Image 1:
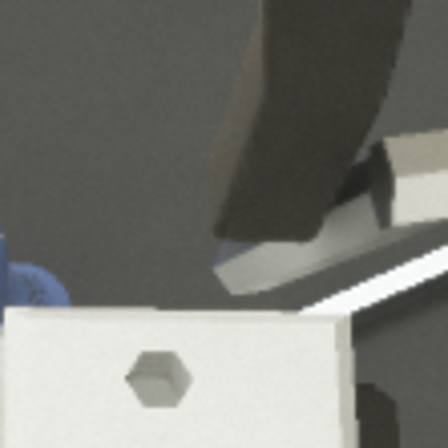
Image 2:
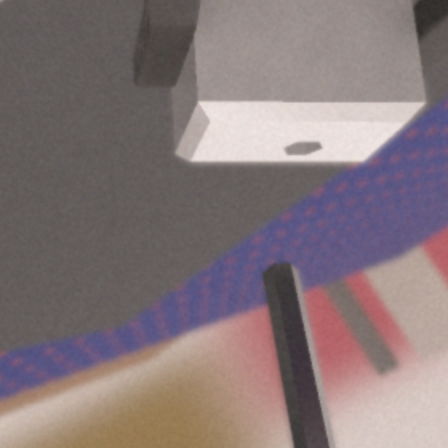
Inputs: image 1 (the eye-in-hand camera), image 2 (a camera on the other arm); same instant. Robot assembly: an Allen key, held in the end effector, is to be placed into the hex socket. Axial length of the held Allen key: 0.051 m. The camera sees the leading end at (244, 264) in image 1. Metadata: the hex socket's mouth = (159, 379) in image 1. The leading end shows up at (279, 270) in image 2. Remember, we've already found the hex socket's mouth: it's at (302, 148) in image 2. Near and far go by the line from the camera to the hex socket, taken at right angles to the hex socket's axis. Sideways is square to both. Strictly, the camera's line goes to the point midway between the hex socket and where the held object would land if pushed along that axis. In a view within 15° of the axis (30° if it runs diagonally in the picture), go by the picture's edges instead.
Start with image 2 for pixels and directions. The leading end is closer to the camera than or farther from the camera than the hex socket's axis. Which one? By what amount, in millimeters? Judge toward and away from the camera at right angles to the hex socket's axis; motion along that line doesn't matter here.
0.9 mm farther
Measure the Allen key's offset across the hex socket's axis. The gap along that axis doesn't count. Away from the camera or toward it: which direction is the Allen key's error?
Away from the camera.
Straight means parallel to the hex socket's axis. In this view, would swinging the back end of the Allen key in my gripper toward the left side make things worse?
No
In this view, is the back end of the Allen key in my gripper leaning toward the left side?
No
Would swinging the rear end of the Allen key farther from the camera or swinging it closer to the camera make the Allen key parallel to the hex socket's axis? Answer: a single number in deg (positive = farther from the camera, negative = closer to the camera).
20
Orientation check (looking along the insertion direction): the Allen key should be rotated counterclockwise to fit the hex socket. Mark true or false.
False
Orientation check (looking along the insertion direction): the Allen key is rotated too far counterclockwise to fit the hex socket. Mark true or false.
True
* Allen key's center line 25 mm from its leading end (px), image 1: (322, 228)
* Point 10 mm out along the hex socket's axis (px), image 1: (176, 332)
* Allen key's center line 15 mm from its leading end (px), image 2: (298, 366)
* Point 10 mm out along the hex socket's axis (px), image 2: (309, 214)
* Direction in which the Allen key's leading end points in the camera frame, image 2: [-0.01, -0.81, 0.58]
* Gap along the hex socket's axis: 17.5 mm
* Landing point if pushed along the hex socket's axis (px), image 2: (269, 154)
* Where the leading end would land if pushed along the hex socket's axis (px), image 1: (206, 353)
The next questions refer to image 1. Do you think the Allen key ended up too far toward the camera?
No
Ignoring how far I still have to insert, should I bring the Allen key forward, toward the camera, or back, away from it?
I should bring it forward.
